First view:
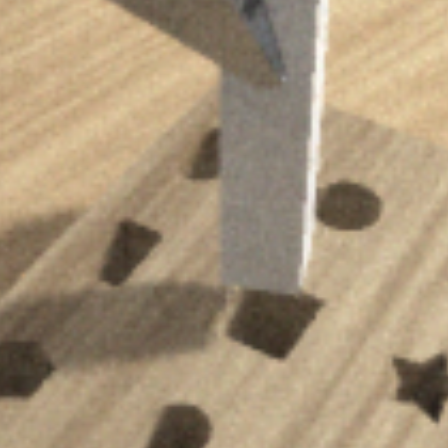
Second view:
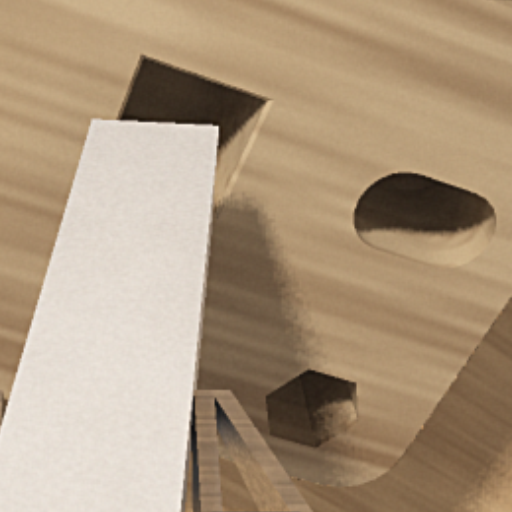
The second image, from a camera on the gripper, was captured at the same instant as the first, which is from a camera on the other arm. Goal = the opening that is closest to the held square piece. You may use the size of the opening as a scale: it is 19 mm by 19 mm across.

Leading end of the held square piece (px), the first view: (266, 267)
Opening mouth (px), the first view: (265, 314)
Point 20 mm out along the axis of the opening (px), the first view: (266, 250)
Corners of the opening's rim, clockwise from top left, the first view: (249, 271), (323, 302), (282, 360), (206, 326)
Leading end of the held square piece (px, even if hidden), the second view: (153, 177)
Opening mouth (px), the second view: (181, 140)
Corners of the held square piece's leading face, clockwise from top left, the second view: (99, 123), (211, 129), (205, 229), (99, 222)
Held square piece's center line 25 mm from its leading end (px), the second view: (136, 271)
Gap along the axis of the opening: 10.2 mm
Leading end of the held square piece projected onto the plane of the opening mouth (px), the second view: (151, 144)
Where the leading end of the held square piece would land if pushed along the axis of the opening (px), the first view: (266, 299)
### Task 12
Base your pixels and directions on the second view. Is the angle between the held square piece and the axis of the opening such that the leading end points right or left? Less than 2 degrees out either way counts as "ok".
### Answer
Right
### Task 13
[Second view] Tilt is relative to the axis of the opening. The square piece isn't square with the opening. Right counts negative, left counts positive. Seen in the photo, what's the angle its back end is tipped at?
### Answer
7°
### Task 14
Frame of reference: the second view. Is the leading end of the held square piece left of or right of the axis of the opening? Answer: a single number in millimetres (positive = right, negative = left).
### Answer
-4.4
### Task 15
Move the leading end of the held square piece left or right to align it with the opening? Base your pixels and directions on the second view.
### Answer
Right
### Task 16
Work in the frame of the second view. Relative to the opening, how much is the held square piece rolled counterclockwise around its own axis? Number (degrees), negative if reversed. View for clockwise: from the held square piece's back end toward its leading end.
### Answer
19
